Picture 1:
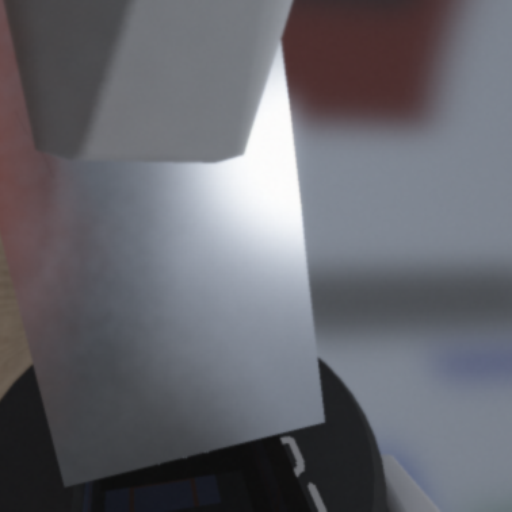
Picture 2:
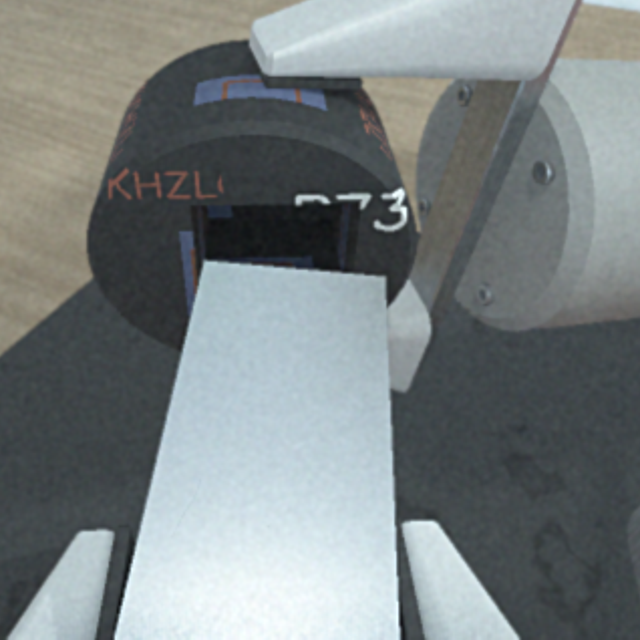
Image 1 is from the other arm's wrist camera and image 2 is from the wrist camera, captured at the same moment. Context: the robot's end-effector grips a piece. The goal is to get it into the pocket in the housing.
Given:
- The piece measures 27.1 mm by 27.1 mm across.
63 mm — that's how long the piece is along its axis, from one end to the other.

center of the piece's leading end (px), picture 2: [291, 317]
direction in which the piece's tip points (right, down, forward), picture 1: [0.16, 0.97, 0.17]
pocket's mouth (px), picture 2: [275, 265]
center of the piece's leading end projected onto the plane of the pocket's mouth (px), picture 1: [184, 444]
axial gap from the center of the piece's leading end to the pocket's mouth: 0.012 m
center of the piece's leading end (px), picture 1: [182, 374]

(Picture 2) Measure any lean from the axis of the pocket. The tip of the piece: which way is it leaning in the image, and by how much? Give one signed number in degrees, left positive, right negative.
-8.3°

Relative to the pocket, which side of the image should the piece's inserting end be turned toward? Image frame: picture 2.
Left
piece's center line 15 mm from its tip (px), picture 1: [163, 270]

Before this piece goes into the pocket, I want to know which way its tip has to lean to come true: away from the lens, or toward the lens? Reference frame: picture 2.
Away from the lens

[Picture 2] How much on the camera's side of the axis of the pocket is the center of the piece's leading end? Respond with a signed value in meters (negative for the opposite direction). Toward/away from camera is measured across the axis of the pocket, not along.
0.000
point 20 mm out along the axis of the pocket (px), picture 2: [279, 359]
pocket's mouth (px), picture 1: [178, 431]
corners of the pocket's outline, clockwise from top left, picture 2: [189, 205], [361, 203], [348, 316], [200, 319]
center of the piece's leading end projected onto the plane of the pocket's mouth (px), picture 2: [287, 263]

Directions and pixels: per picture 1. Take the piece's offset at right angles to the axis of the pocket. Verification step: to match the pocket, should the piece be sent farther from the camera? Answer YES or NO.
YES

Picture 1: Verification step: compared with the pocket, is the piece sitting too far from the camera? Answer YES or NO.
NO
